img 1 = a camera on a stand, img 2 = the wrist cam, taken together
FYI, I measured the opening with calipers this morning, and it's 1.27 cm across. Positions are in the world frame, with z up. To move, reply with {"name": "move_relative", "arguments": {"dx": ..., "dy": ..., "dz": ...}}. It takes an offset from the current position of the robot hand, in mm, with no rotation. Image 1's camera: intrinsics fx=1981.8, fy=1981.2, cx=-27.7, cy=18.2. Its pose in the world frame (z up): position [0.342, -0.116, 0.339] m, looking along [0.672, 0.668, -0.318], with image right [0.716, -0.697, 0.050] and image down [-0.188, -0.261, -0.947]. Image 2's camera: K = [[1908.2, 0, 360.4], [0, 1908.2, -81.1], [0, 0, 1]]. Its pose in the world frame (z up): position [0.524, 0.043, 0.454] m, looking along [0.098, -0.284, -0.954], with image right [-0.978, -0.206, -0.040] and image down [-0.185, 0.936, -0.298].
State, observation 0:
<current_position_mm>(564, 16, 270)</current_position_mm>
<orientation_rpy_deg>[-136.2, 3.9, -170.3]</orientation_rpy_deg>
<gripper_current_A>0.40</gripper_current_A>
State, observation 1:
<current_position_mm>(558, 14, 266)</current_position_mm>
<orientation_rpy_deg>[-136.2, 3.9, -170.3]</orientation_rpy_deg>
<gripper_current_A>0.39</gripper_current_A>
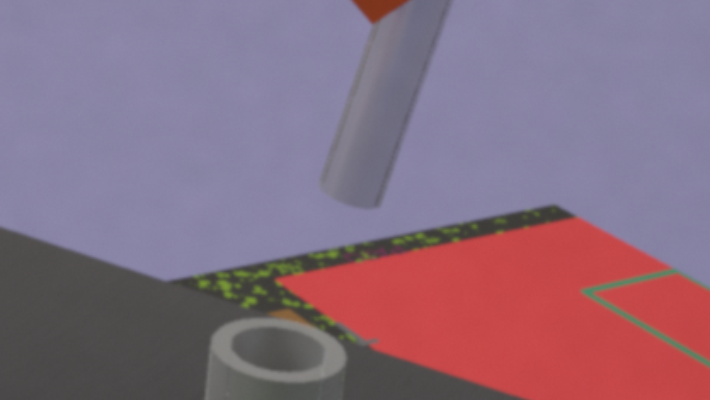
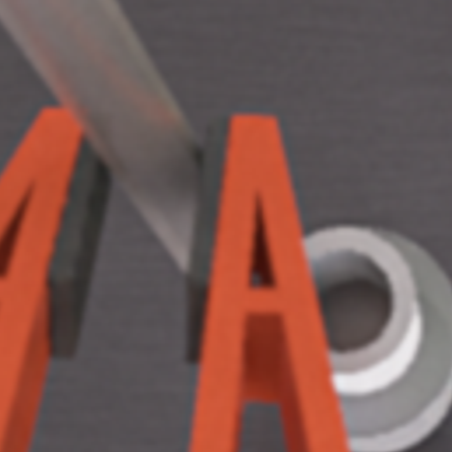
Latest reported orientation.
[-136.2, 3.9, -170.3]
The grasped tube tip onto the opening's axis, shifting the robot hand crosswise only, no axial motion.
{"name": "move_relative", "arguments": {"dx": -13, "dy": 0, "dz": 0}}
